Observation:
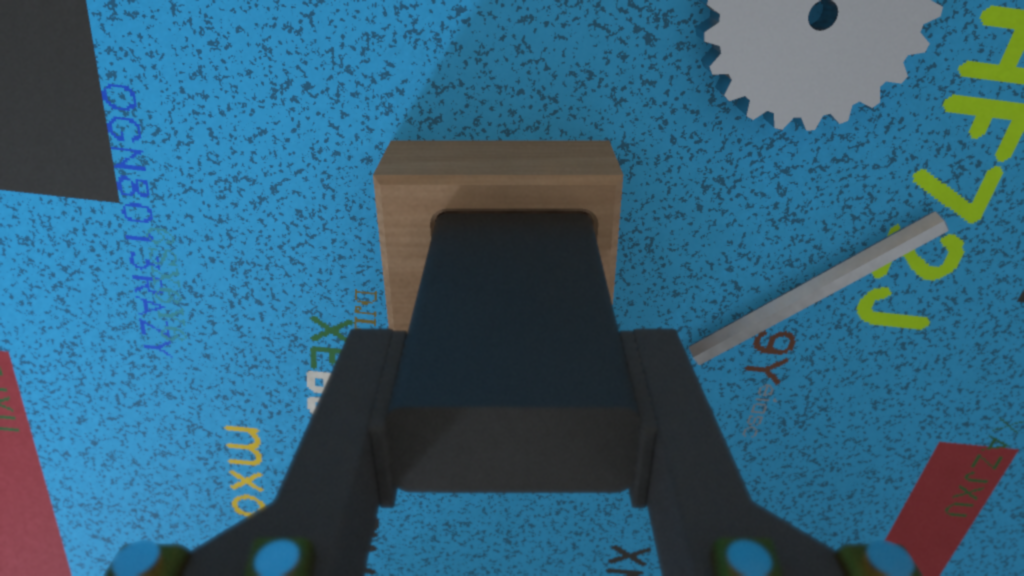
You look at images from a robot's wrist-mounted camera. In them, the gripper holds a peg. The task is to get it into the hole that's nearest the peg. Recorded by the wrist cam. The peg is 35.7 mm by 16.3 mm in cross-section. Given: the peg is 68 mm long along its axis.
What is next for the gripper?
It's lined up and straight, so guide it straight in.

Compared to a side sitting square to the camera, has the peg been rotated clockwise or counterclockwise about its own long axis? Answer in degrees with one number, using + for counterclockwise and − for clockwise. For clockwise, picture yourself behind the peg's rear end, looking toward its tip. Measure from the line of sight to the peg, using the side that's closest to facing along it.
0

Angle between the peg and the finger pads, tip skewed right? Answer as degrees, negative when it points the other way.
0

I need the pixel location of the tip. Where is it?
(513, 246)

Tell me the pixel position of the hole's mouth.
(514, 246)

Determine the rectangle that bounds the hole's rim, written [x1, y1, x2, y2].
[433, 212, 594, 278]

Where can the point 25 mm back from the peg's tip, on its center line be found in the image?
(513, 301)

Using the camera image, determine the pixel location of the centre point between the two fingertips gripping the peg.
(513, 366)

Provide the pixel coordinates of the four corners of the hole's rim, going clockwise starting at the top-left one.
(433, 212), (594, 212), (590, 278), (437, 278)

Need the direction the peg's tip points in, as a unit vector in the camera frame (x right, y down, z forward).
[0.00, -0.49, 0.87]

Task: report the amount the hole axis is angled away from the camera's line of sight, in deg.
26

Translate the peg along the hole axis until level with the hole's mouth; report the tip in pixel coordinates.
(513, 245)

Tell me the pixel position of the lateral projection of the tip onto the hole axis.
(514, 247)

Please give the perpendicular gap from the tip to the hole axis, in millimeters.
0.2
